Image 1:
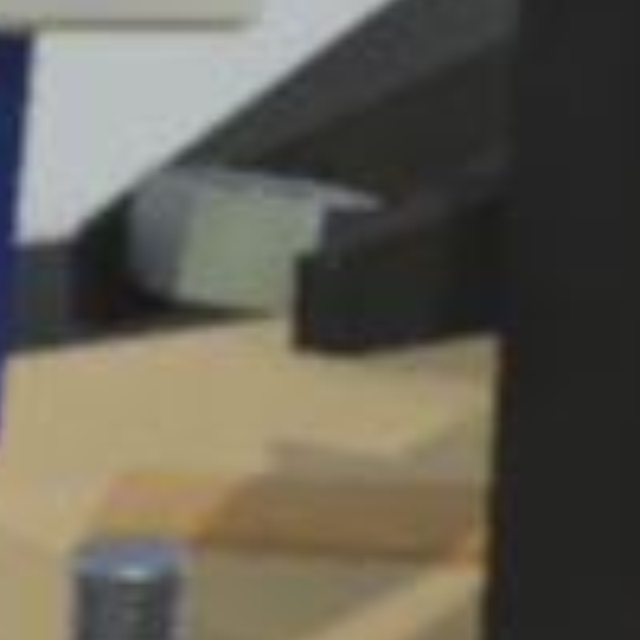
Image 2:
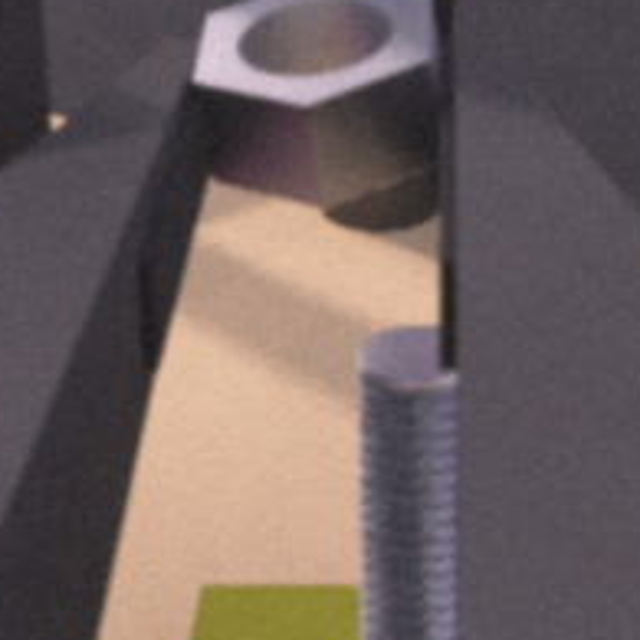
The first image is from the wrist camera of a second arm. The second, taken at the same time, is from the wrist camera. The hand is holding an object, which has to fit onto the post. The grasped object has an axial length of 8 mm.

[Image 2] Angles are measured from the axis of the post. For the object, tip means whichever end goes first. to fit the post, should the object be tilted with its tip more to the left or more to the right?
left
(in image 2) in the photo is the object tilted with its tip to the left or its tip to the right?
right
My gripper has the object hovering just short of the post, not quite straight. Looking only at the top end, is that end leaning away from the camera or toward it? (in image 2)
Toward the camera.
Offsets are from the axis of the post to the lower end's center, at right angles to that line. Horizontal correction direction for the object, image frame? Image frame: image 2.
right
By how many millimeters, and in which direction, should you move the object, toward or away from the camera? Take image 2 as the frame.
6 mm away from the camera
